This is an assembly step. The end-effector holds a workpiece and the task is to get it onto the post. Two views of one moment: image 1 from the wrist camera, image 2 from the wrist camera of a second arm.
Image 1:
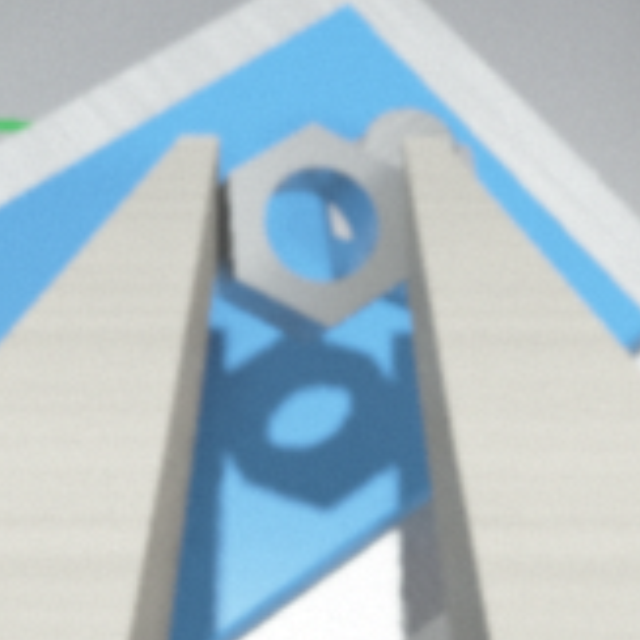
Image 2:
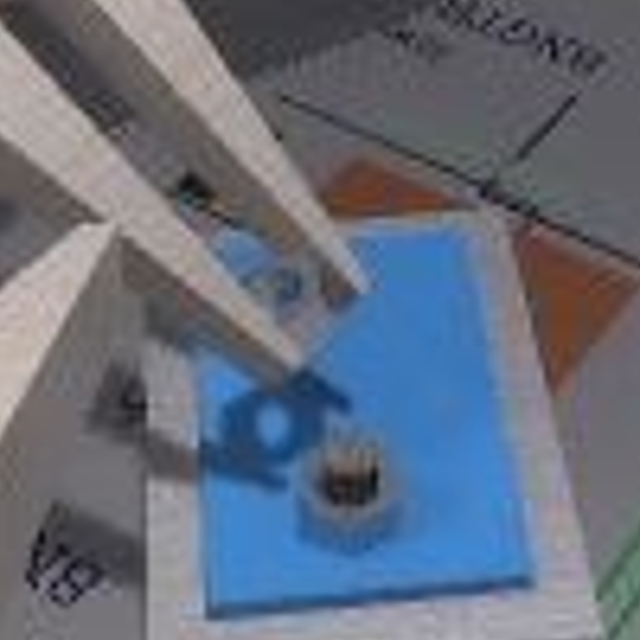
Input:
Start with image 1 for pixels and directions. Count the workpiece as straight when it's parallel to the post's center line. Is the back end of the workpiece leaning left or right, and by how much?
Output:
Right, 14°
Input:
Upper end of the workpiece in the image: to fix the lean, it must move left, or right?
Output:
left
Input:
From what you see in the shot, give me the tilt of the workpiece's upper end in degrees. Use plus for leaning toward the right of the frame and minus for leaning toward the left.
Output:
14°
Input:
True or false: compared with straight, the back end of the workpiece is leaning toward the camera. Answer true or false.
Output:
true
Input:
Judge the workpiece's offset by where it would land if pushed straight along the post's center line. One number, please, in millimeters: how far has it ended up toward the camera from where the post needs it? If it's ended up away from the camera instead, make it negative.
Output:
+18.6 mm
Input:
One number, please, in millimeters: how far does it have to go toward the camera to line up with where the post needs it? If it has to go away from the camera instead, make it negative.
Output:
-18.6 mm
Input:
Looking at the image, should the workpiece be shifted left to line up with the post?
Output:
No
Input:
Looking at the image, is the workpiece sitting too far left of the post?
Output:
Yes
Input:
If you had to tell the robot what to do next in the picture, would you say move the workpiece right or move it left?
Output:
I'd say move it right.
